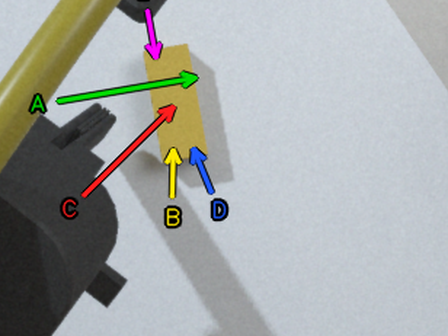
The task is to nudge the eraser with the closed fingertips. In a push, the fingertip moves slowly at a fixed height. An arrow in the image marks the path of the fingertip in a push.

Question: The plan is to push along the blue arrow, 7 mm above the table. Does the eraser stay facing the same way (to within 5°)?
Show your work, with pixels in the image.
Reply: The push goes from [211, 192] to [194, 149].
In the image, it goes mostly up.
The center of mass is at [174, 103].
The push's line passes through the center of mass.
Pushing up, through the center of mass, slides it with almost no turn.
Answer: Yes.
